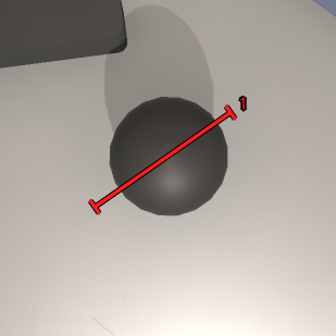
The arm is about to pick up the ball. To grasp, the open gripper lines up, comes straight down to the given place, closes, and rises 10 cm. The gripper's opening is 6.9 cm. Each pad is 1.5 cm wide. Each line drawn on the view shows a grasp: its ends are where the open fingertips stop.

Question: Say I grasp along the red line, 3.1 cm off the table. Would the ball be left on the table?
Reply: No
